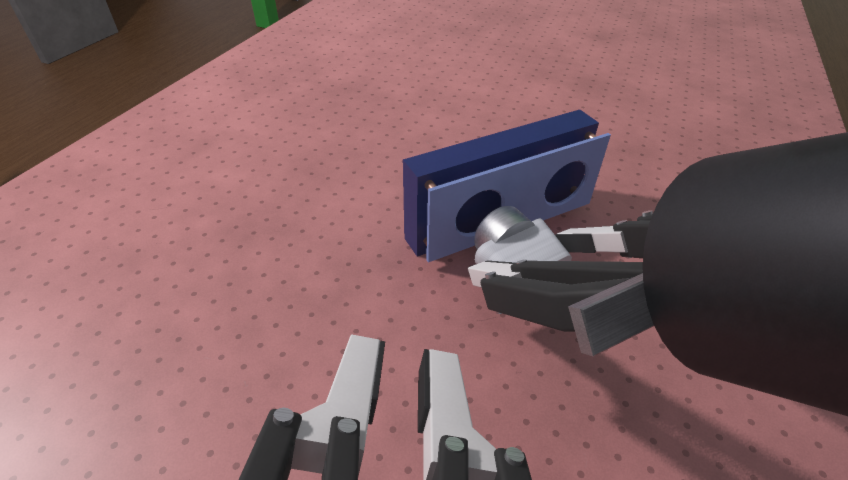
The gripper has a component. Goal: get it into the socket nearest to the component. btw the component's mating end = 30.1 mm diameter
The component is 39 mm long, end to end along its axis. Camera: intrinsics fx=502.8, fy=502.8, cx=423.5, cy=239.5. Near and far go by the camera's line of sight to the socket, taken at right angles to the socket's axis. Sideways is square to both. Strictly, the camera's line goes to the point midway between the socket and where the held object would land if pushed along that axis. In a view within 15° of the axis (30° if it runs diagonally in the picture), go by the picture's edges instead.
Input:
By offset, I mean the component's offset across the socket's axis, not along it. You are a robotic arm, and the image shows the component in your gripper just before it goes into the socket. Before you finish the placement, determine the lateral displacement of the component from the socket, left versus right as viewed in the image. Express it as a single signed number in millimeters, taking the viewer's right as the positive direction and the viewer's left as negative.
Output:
+1.1 mm

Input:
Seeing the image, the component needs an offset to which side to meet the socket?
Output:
The left

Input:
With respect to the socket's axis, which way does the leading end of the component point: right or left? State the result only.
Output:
left

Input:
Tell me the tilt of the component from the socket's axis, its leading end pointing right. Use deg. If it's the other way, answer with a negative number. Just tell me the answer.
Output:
-4

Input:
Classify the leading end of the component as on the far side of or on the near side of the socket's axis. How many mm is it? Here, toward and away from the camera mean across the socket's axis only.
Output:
near side, 1.7 mm

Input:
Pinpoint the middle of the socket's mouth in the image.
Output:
[480, 213]

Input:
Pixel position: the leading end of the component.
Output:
[495, 228]

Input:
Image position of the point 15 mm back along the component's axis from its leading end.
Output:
[513, 244]

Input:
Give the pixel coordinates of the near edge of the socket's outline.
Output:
[468, 200]

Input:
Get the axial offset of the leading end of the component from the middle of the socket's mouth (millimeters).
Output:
15.6 mm

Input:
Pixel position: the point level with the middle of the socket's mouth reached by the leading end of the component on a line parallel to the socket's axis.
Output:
[480, 211]
